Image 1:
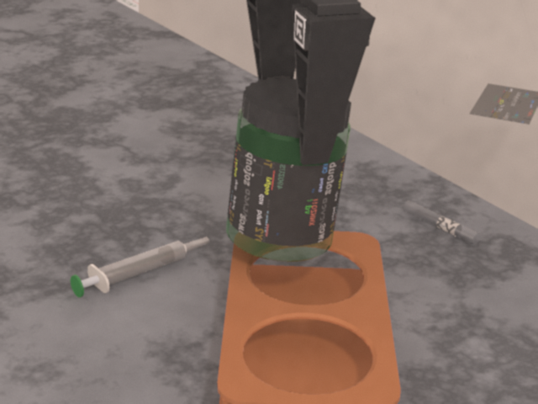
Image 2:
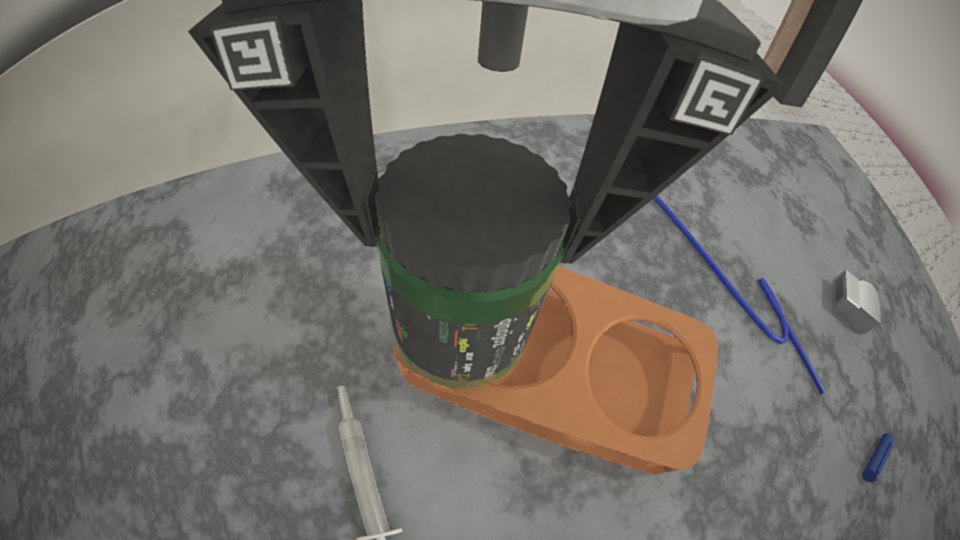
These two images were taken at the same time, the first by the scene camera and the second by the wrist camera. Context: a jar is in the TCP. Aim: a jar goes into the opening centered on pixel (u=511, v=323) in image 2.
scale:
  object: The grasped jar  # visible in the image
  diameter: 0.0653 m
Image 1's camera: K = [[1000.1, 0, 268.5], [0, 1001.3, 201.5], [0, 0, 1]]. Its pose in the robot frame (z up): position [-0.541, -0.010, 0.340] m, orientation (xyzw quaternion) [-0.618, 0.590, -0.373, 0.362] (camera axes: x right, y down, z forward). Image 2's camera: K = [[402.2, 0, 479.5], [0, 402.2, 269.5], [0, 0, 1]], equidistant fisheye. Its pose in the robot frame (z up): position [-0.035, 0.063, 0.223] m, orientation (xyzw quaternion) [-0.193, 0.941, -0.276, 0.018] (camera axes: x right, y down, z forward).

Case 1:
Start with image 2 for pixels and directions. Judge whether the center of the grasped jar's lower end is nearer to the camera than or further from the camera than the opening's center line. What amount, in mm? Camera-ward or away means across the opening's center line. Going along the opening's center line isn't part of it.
13.2 mm nearer

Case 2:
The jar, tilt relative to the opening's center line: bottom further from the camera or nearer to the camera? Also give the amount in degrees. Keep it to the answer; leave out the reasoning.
5° nearer

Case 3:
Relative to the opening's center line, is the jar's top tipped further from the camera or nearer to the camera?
Further
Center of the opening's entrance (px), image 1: (306, 271)
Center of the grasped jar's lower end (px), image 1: (278, 236)
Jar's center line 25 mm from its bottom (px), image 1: (283, 199)
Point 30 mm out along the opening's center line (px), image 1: (309, 227)
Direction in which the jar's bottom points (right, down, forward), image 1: [-0.11, 0.89, 0.44]
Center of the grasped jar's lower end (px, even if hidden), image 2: (460, 327)
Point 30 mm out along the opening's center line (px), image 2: (520, 297)
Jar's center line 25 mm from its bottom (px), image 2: (463, 300)
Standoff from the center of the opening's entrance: 10.9 mm
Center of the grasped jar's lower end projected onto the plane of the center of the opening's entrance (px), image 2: (460, 335)
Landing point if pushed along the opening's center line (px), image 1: (278, 251)

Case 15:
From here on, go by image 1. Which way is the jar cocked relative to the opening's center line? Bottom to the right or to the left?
Left

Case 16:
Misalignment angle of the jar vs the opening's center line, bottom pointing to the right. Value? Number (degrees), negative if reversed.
-4
